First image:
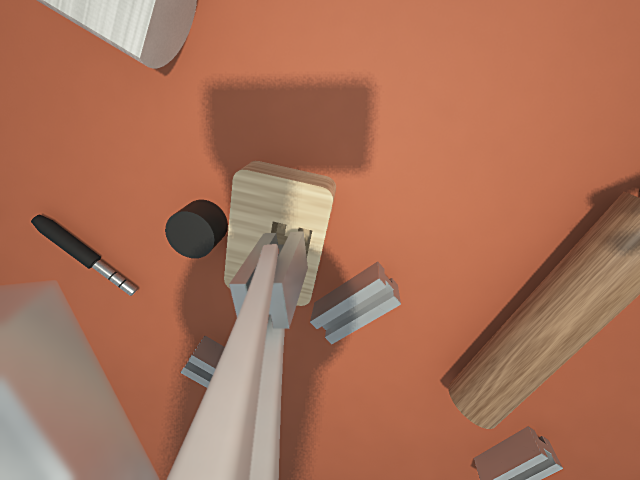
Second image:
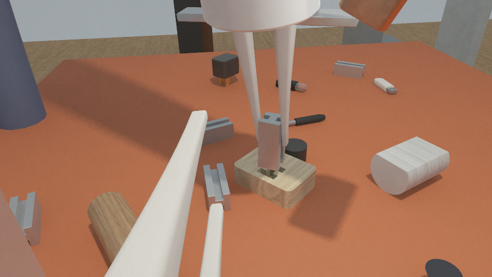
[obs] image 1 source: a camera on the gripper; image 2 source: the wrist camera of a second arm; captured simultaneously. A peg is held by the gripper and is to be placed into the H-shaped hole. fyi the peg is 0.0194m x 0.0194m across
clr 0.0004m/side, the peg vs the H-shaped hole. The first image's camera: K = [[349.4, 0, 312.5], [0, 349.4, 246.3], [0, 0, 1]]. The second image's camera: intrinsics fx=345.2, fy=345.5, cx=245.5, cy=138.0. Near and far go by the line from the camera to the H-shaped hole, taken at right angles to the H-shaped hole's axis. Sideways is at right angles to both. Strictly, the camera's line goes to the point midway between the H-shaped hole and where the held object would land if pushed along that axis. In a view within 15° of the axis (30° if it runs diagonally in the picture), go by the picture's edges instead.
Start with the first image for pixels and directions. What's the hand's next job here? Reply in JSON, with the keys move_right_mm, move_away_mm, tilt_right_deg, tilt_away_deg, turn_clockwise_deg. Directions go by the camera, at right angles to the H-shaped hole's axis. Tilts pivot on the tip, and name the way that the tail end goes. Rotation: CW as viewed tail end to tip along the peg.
{"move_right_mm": 0.0, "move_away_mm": 0.0, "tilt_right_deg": 0, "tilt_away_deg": 0, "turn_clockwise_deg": 17}
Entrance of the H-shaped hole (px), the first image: (289, 243)
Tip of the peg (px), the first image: (286, 250)
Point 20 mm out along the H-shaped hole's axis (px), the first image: (280, 262)
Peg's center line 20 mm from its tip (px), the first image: (276, 270)
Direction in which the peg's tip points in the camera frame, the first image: [0.13, -0.42, 0.90]
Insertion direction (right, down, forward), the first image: [0.13, -0.42, 0.90]
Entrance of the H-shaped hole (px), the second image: (271, 170)
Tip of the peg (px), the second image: (271, 163)
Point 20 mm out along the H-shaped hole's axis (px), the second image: (271, 152)
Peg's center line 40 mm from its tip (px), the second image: (272, 126)
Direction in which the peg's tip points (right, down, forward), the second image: [0.02, 0.86, 0.52]
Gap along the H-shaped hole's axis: 7.6 mm
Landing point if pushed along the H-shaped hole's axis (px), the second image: (271, 170)
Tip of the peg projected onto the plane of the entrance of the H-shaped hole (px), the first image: (289, 244)
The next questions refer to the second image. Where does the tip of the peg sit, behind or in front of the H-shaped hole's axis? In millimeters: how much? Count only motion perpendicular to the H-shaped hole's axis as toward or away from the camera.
0.0 mm
